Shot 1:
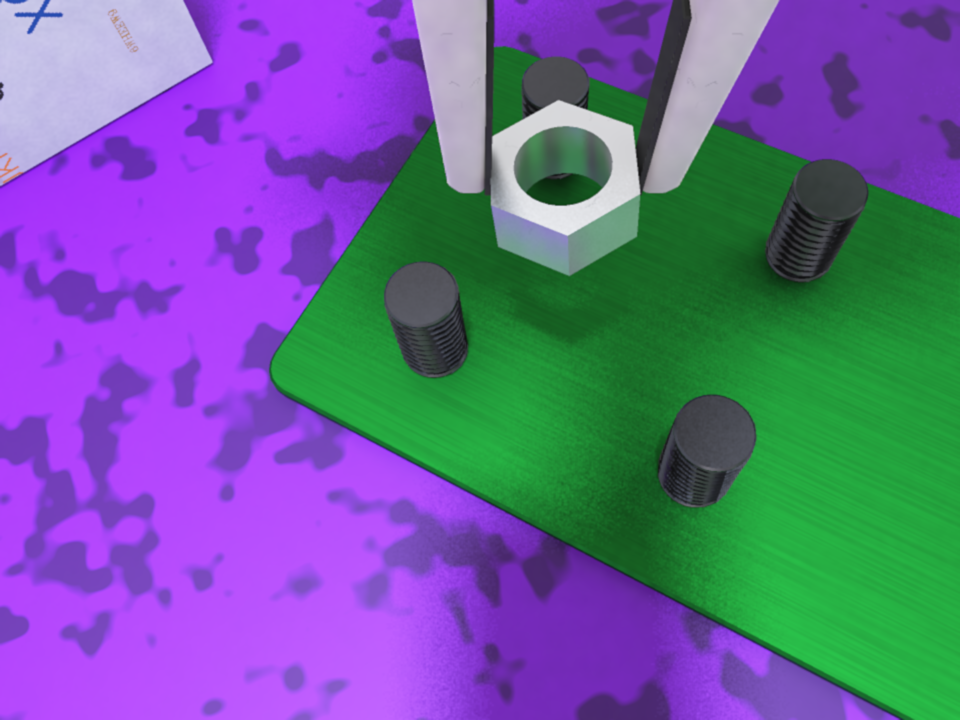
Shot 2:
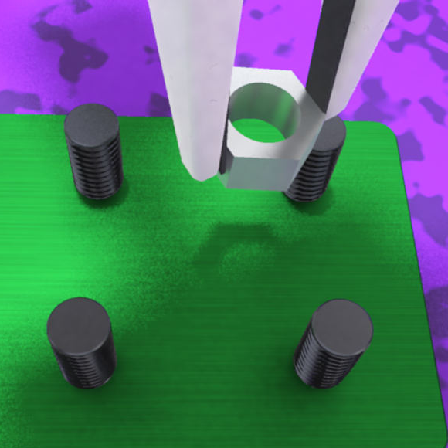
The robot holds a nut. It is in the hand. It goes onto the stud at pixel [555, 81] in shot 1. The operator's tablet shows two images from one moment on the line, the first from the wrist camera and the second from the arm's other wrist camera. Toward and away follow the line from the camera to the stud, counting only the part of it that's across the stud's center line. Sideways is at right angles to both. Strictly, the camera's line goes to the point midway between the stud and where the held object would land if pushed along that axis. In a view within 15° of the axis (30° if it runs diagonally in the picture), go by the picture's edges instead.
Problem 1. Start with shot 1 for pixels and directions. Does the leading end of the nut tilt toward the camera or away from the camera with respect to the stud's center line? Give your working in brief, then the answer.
Leading end at (564, 210)
10 mm back along its center line: (562, 156)
If it were straight, that would be at (566, 159)
The difference has a component of 3.0 px away from the camera
At about 7.64 px/mm, that's 3.0 / 7.64 = 0.4 mm
Its upper end leans asin(0.4 / 10) = 2° that way, so its leading end points toward the camera
Answer: toward
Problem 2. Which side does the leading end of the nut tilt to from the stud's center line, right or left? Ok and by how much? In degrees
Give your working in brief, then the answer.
Leading end at (564, 210)
10 mm back along its center line: (562, 156)
If it were straight, that would be at (566, 159)
The difference has a component of 4.3 px left
At about 9.26 px/mm, that's 4.3 / 9.26 = 0.5 mm
Its upper end leans asin(0.5 / 10) = 3° that way, so its leading end points right
Answer: 3 deg right
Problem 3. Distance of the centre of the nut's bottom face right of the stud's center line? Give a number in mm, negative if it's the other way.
+1.6
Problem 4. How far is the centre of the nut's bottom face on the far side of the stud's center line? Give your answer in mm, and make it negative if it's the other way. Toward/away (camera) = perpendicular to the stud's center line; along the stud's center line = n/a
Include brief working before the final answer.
Shot 1: leading end at (564, 210), stud at (555, 81)
Shot 2: leading end at (253, 147), stud at (343, 326)
Let g be the gap along the axis, d the offset away from shot 1's camera, and s the offset to the right in shot 1
s ≈ 1.6 mm
In shot 1 it looks -14.6 mm out along the axis: 0.65 g + 0.76 d - 0.01 s = -14.6
In shot 2 it looks 16.5 mm out along the axis: 0.45 g - 0.44 d - 0.78 s = 16.5
Solving: g = 11.3 mm, d = -28.8 mm
Answer: -28.8
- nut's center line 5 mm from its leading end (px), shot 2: (259, 127)
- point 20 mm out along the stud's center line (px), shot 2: (379, 267)
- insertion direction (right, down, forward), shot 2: [-0.05, 0.44, 0.90]
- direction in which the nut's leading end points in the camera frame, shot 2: [-0.11, 0.43, 0.90]
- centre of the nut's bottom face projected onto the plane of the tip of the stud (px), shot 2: (245, 187)
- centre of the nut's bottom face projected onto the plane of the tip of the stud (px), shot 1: (563, 258)
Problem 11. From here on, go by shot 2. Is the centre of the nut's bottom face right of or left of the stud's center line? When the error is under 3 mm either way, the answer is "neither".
left
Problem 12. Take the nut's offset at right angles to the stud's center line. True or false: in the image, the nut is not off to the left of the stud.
False
